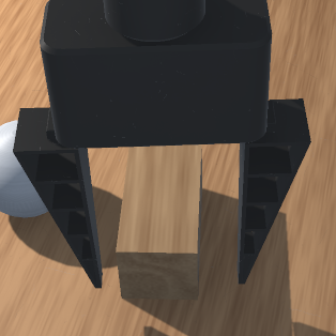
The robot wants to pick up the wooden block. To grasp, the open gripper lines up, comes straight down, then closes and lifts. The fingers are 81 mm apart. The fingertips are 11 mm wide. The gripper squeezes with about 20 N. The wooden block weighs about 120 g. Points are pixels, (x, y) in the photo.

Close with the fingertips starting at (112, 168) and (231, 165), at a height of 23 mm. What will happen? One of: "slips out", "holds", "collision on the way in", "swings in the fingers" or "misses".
holds
